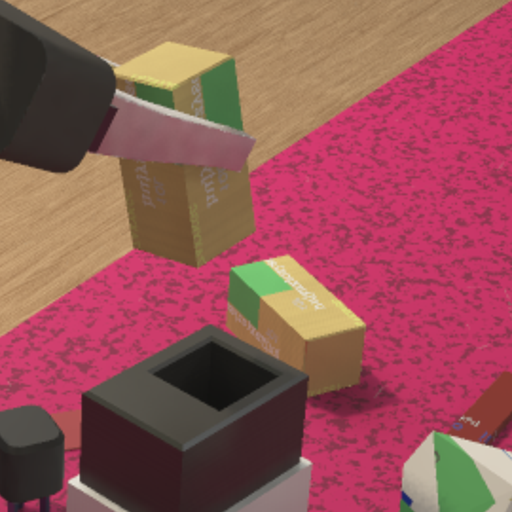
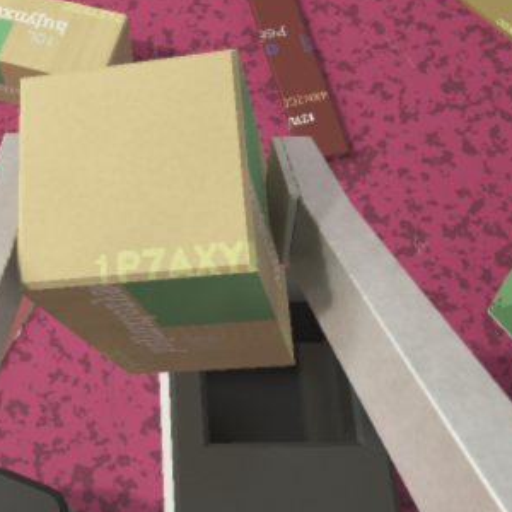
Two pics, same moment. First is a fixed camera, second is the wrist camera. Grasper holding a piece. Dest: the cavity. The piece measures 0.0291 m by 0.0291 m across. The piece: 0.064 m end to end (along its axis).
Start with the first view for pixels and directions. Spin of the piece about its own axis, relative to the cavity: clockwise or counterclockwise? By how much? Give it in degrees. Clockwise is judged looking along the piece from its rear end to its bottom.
0°
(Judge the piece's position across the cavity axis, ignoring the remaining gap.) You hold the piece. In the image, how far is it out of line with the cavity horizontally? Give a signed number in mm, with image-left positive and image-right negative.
+10 mm
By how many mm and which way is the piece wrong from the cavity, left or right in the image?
10 mm left
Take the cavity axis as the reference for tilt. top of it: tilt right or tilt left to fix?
right
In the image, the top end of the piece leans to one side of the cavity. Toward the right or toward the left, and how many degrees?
Toward the left, 10°
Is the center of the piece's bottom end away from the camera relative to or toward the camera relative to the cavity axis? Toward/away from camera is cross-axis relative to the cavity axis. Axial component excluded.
away
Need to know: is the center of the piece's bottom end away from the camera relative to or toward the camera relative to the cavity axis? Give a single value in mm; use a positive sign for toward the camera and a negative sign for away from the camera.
-12
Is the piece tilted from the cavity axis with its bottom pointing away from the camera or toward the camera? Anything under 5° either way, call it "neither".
neither
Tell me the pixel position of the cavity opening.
(215, 372)
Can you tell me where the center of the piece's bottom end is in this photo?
(194, 241)
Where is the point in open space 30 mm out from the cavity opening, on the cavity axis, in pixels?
(220, 296)
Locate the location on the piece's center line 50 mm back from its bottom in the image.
(175, 103)
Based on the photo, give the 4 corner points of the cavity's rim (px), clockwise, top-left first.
(151, 371), (211, 338), (279, 373), (219, 408)
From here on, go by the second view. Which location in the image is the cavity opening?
(276, 368)
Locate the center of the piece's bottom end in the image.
(204, 289)
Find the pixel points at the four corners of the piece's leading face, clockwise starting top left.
(128, 223), (274, 209), (289, 361), (133, 370)
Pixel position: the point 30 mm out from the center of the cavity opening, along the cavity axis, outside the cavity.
(286, 325)
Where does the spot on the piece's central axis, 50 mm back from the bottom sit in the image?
(150, 200)
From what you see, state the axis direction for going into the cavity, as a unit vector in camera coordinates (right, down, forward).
[0.12, 0.50, 0.86]
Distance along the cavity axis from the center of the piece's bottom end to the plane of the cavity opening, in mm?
43 mm
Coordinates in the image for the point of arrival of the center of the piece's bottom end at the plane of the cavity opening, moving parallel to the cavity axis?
(204, 356)
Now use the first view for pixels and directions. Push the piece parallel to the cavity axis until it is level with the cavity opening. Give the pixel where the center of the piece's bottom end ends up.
(188, 351)
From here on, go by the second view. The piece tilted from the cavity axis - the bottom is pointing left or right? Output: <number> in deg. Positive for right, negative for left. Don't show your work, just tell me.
8
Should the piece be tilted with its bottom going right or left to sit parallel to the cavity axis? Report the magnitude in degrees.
left, 8°
